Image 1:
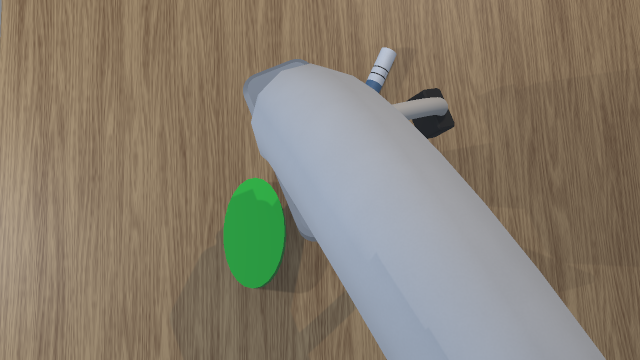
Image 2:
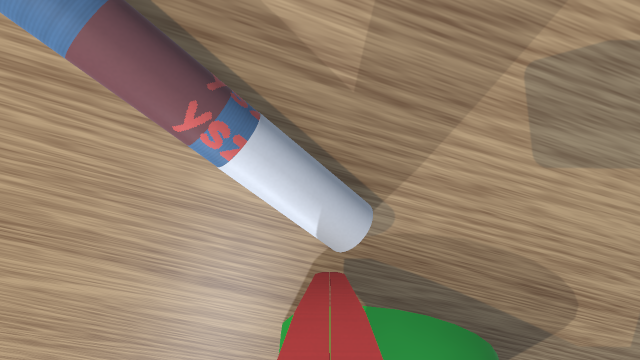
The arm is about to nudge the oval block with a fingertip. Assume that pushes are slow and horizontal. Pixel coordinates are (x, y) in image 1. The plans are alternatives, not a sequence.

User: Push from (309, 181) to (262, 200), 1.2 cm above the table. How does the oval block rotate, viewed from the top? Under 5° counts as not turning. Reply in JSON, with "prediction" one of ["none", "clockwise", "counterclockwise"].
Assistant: {"prediction": "counterclockwise"}

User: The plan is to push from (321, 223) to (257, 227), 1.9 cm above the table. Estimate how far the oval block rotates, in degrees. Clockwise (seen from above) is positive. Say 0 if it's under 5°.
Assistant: -21

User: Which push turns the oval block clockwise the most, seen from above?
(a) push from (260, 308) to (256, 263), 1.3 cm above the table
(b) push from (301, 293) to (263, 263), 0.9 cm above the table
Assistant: (b)
